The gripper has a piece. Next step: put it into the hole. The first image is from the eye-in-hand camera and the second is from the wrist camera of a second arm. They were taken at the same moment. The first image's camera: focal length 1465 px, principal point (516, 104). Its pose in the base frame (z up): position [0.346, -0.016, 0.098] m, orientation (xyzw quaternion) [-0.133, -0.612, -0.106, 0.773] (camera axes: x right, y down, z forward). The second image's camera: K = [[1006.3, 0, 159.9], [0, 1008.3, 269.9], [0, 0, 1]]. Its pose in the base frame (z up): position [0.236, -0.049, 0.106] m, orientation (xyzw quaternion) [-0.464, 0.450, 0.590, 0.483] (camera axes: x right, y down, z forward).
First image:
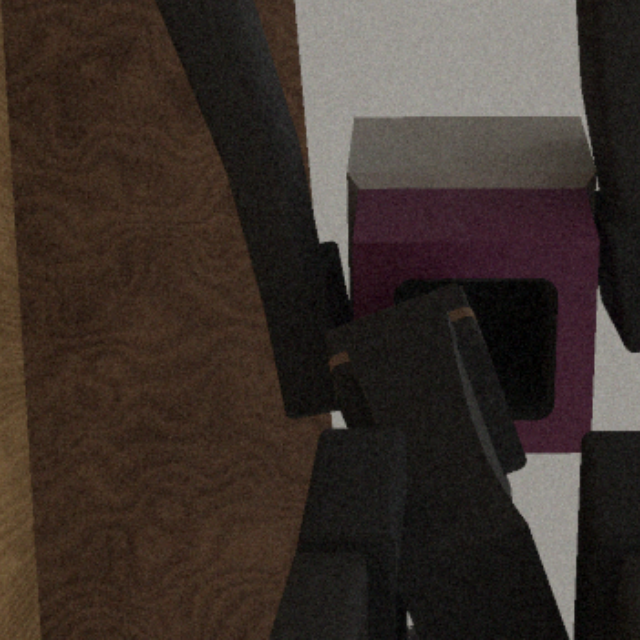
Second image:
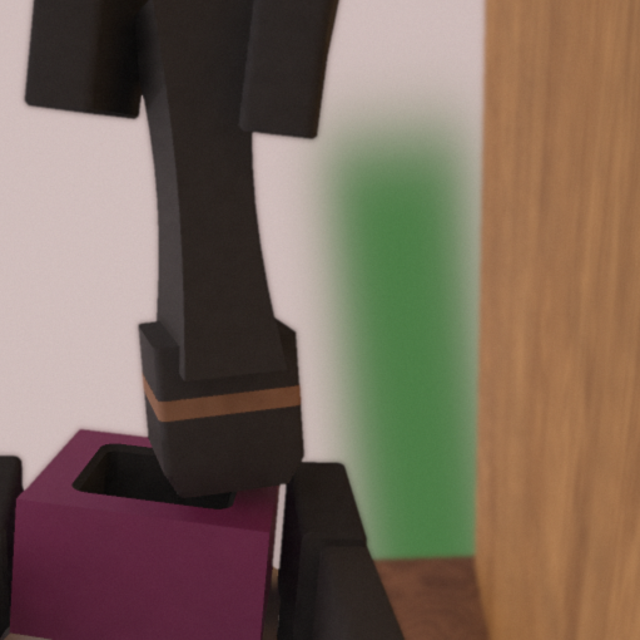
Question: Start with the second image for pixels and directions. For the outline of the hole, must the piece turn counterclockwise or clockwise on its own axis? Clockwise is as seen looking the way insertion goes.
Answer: clockwise
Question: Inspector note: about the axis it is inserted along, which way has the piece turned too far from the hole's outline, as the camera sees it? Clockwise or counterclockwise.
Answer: counterclockwise
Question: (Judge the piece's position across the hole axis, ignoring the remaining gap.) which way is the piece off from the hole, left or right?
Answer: right
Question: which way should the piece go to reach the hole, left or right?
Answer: left
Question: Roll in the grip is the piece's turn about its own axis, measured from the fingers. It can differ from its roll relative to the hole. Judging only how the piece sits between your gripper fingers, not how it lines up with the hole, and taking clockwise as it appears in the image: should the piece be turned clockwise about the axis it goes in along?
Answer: Yes
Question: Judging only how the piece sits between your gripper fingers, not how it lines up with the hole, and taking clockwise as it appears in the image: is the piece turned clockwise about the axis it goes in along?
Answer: No
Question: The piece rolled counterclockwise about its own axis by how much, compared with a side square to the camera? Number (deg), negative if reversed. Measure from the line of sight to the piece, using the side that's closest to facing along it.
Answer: 10
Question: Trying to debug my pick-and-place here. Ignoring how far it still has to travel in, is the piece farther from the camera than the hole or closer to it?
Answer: Closer
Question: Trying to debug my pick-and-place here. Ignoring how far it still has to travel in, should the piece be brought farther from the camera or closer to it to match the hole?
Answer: Farther
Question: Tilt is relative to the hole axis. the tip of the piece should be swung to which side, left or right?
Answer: left
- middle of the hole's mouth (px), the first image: (475, 351)
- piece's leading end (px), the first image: (409, 352)
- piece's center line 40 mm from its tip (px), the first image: (473, 559)
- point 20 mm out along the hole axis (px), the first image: (481, 446)
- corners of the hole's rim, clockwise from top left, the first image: (400, 285), (551, 283), (547, 414), (401, 417)
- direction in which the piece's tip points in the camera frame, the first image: [-0.21, -0.31, 0.93]
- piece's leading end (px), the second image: (224, 473)
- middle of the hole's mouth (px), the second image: (162, 473)
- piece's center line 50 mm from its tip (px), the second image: (190, 47)
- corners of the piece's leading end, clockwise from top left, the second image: (164, 463), (263, 450), (290, 484), (180, 498)
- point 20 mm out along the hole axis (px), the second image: (173, 312)
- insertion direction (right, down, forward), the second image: [-0.07, 0.99, 0.14]
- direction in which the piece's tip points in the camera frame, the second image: [0.09, 0.99, 0.14]
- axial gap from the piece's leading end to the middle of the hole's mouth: 1.3 mm
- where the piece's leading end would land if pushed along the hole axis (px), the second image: (223, 483)
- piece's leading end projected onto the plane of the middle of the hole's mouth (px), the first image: (409, 347)
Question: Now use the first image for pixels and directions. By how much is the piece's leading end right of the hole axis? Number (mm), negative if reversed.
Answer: -7.6
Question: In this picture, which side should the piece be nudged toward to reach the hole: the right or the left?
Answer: It should be nudged toward the right.
